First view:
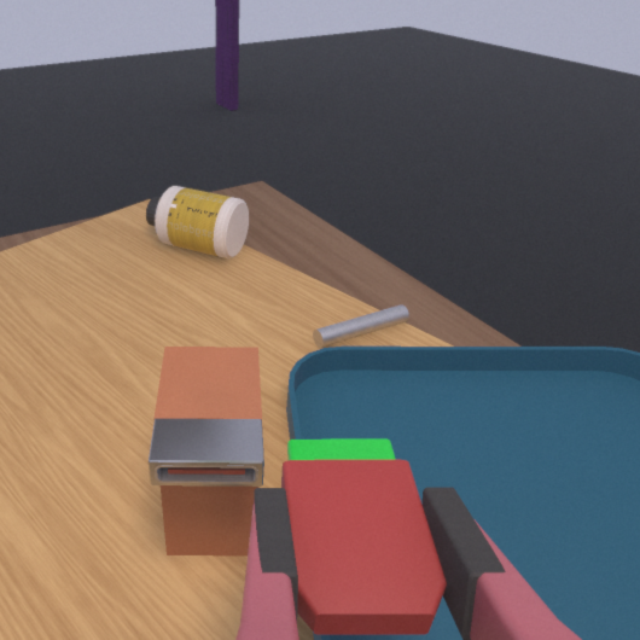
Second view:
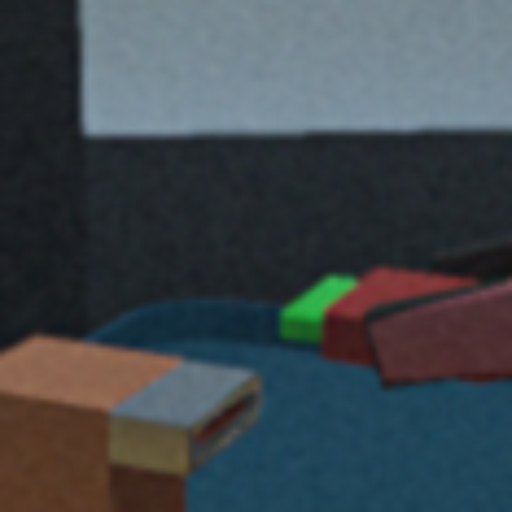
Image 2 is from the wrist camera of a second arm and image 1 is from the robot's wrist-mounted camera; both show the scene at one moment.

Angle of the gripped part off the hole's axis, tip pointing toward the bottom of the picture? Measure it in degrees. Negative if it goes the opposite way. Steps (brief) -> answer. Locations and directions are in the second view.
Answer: Tip at (306, 306)
10 mm back along its center line: (353, 313)
If it were straight, that would be at (353, 313)
The difference has a component of 0.1 px toward the bottom of the picture
At about 5.08 px/mm, that's 0.1 / 5.08 = 0.0 mm
Its tail end leans asin(0.0 / 10) = 0° that way
So: 0

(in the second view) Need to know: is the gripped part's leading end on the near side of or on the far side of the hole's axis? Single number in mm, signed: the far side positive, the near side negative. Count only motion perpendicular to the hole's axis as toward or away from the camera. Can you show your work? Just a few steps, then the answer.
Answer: The second view: tip at (306, 306), hole at (226, 423)
The first view: tip at (338, 445), hole at (206, 474)
Let g be the gap along the axis, d the offset away from the second view's camera, and s the offset downward in the second view
s ≈ -24.6 mm
In the second view it looks 11.6 mm out along the axis: 0.92 g + 0.39 d + 0.02 s = 11.6
In the first view it looks 34.0 mm across the axis (right is positive): 0.95 d - 0.3 s = 34.0
Solving: g = 1.3 mm, d = 28.0 mm
So: 28.0

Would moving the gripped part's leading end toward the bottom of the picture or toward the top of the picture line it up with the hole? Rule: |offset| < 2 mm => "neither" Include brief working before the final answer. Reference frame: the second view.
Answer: Tip at (306, 306), hole at (226, 423)
Gap along the axis ≈ 1.4 mm
Pushed straight in, it lands at (299, 305)
Its miss has a component of 127.0 px toward the top of the picture
Scale that way ≈ 5.15 px/mm
Offset = 127.0 / 5.15 = 24.7 mm
So: Down

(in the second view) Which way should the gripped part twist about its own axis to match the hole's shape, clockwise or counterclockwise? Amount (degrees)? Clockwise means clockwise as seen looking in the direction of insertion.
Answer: 1° clockwise
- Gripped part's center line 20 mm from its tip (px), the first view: (350, 510)
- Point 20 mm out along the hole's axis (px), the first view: (203, 538)
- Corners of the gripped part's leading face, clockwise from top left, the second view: (280, 313), (331, 276), (330, 301), (279, 339)
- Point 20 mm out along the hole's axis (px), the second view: (326, 440)
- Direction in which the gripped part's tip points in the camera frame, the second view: [-0.88, -0.19, 0.43]
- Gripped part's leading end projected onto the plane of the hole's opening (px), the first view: (337, 441)

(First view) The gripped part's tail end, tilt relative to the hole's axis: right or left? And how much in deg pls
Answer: 0°
